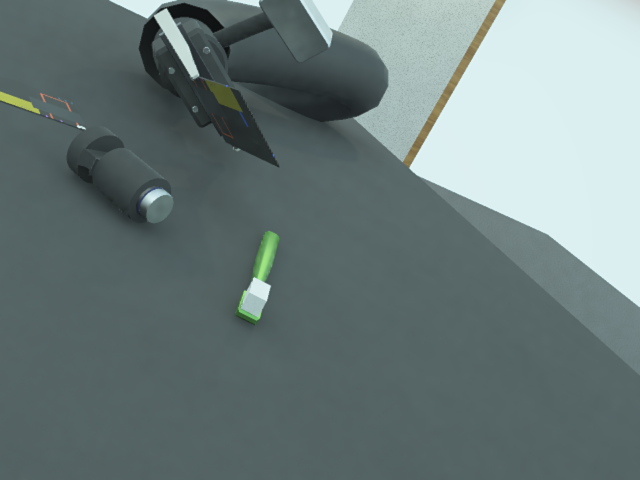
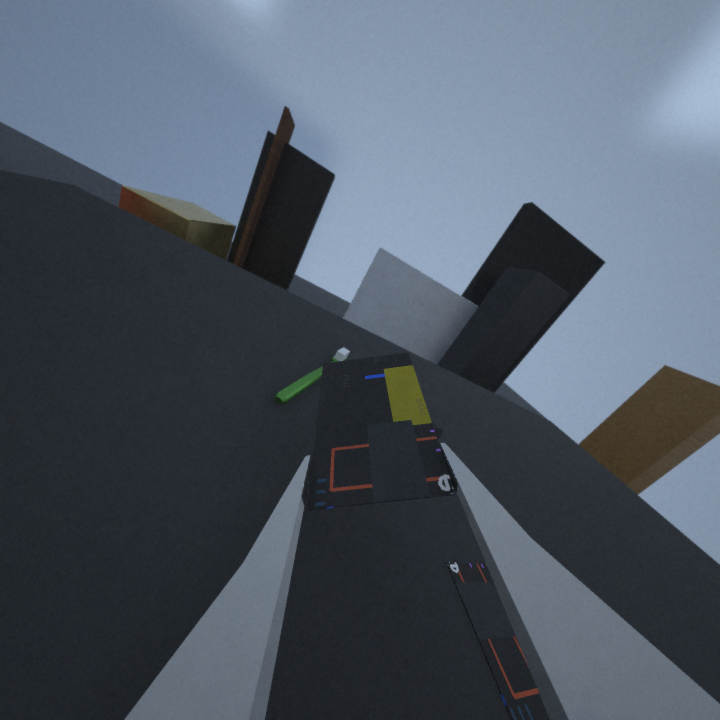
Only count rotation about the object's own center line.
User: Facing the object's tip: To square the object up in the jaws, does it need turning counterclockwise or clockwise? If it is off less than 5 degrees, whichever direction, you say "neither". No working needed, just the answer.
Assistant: neither
